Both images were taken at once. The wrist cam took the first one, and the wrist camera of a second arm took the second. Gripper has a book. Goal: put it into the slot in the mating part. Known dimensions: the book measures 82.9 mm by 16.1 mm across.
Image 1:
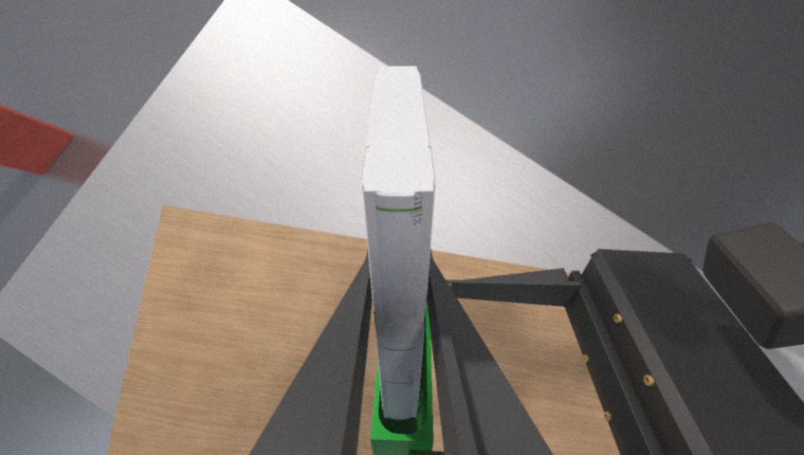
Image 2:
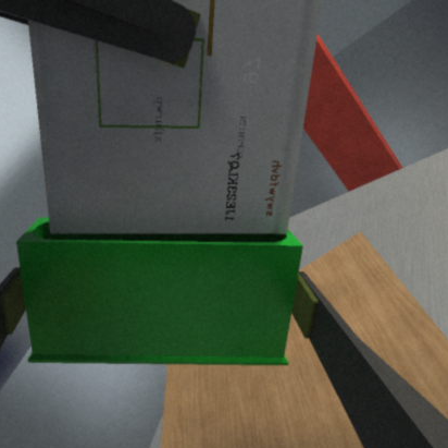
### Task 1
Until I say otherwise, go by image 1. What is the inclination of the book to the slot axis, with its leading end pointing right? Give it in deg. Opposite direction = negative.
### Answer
0.0
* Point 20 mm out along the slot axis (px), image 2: [161, 173]
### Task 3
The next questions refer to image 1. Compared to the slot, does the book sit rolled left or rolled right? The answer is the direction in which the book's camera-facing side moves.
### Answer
Right
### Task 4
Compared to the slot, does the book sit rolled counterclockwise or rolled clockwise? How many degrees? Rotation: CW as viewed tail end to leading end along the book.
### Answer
Counterclockwise, 2.8°
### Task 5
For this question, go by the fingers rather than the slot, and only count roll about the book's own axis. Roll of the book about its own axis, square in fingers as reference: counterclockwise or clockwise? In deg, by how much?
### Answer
0.0°
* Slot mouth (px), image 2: [160, 230]
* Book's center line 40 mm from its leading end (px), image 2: [170, 108]
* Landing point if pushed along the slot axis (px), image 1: [399, 334]
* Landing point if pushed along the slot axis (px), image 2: [167, 227]
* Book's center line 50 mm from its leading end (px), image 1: [399, 270]
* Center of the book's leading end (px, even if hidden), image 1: [399, 334]
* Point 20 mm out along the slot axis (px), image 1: [405, 317]
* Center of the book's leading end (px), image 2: [167, 227]
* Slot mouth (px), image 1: [405, 339]
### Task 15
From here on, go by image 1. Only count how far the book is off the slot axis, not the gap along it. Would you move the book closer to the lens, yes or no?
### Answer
Yes
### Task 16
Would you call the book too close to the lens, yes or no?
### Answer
No
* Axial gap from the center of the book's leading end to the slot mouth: 0.2 mm
